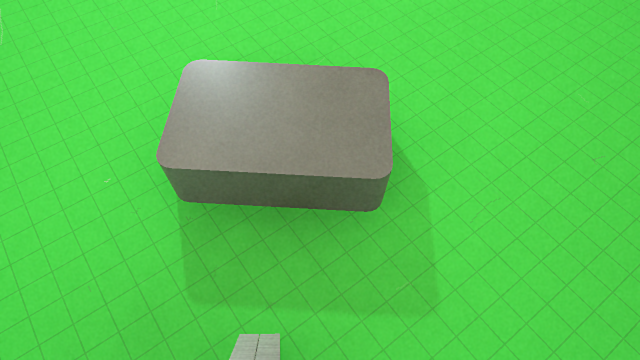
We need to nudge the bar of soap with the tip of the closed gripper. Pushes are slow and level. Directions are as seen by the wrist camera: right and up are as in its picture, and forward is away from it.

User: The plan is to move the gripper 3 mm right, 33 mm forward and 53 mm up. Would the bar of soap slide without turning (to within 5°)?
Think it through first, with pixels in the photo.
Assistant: The push goes from (260, 352) to (281, 174).
In the photo, it goes mostly up.
The center of mass is at (282, 133). Projected to the push's height, it's at (283, 144).
The push's line passes through the center of mass.
Pushing up, through the center of mass, slides it with almost no turn.
Answer: Yes
